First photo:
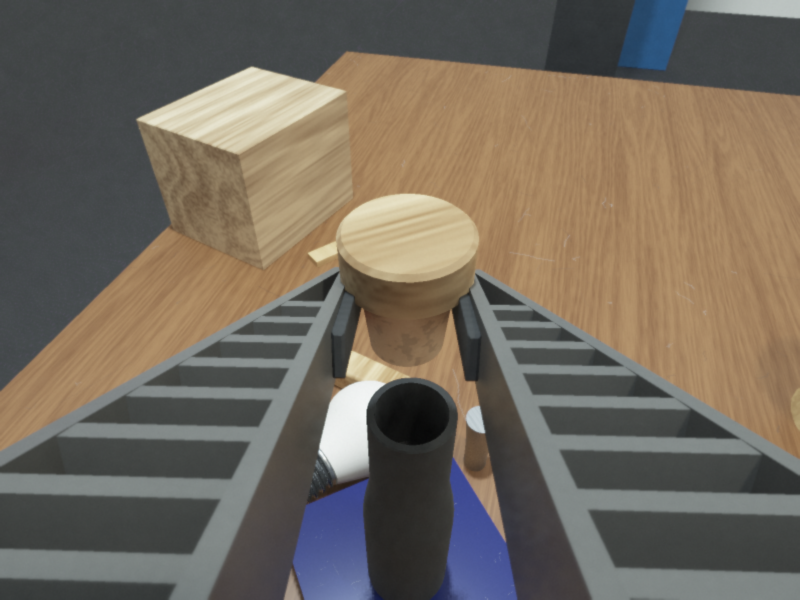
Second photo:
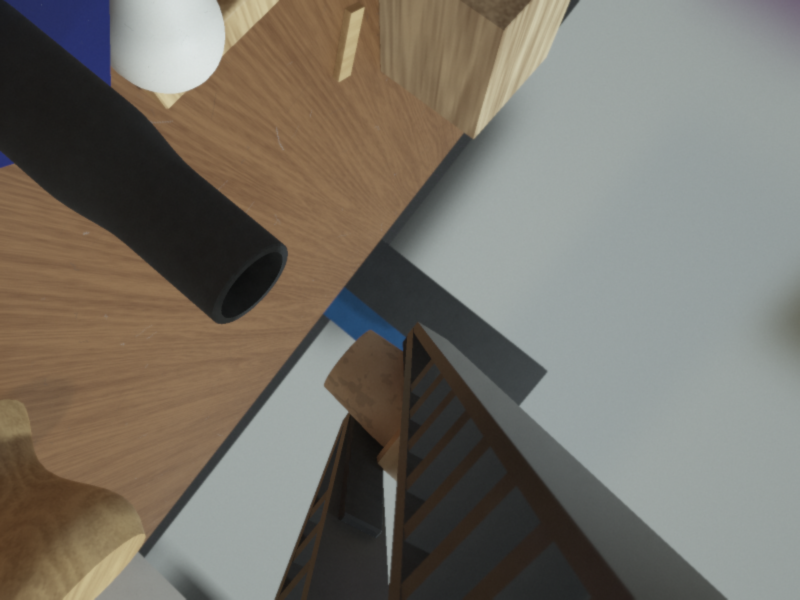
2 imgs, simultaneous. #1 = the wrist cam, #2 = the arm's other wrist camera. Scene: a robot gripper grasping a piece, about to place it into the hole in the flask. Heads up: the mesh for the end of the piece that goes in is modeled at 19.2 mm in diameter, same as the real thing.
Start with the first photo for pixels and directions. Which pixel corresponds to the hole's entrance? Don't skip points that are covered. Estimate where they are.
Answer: x=411, y=412
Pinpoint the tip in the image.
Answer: x=406, y=338
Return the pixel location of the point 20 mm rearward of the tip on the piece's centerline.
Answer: x=407, y=271
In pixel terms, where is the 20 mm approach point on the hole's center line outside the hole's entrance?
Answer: x=413, y=362
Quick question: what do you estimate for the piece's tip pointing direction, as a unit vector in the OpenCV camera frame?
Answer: [0.01, 0.72, 0.70]
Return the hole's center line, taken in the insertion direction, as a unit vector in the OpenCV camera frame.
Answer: [0.00, 0.73, 0.68]
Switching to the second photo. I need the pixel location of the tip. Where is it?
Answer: x=348, y=358
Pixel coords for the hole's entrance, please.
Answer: x=253, y=285
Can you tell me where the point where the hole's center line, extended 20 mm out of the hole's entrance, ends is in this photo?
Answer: x=316, y=338
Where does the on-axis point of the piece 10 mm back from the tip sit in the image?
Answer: x=382, y=386
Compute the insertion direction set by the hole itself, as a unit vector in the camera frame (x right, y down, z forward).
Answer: [-0.77, -0.62, 0.14]
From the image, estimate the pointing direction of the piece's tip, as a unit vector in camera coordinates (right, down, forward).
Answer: [-0.77, -0.62, 0.16]
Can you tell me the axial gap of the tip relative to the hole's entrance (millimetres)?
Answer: 28.8
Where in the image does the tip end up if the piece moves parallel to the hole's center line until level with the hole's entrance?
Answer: x=255, y=279
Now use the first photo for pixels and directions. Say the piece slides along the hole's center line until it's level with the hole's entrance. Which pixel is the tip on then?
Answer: x=405, y=413
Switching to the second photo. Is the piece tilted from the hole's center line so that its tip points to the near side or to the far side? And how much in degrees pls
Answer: 1° to the far side
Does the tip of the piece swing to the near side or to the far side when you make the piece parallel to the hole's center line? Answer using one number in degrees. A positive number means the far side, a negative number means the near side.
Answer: -1
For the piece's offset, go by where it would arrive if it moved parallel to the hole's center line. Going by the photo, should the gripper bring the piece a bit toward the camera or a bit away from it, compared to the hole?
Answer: A bit away from the camera, 1.2 mm.
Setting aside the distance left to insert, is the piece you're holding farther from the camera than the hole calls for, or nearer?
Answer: Nearer
